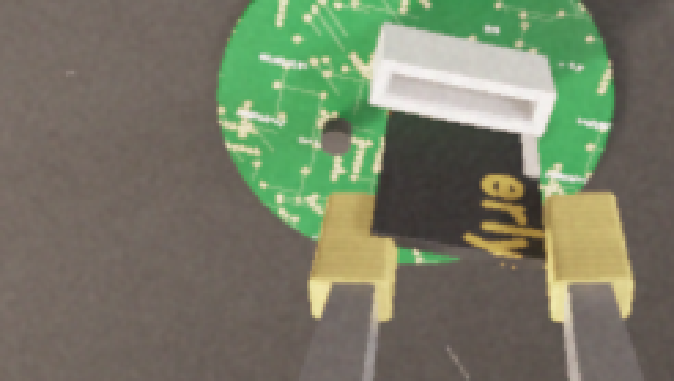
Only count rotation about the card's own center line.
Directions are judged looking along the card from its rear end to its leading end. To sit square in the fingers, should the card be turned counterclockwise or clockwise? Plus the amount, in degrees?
Counterclockwise, 12 degrees
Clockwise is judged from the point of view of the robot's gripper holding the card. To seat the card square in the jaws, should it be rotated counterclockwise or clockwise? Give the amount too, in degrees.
Counterclockwise, 12 degrees
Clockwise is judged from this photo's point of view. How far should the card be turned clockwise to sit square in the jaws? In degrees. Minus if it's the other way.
-12
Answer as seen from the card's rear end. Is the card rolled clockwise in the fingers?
Yes
